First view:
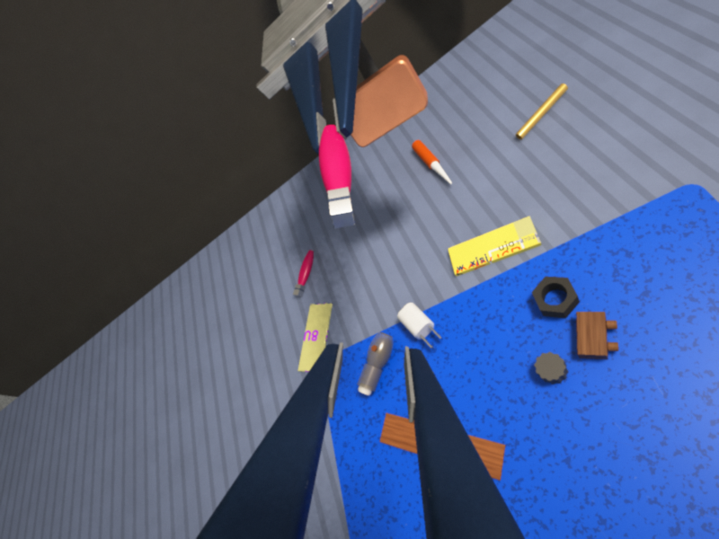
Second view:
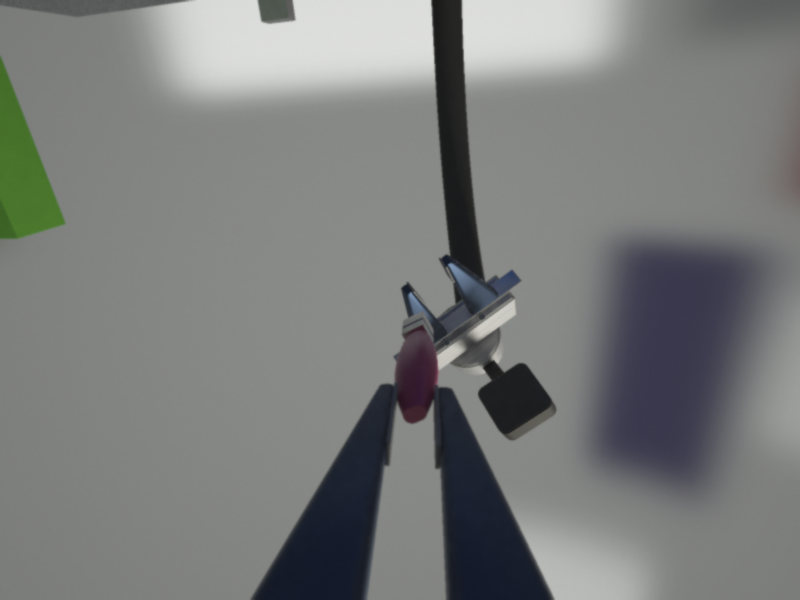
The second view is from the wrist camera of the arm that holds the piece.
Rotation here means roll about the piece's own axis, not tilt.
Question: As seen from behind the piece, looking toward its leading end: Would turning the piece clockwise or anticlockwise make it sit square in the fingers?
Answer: clockwise
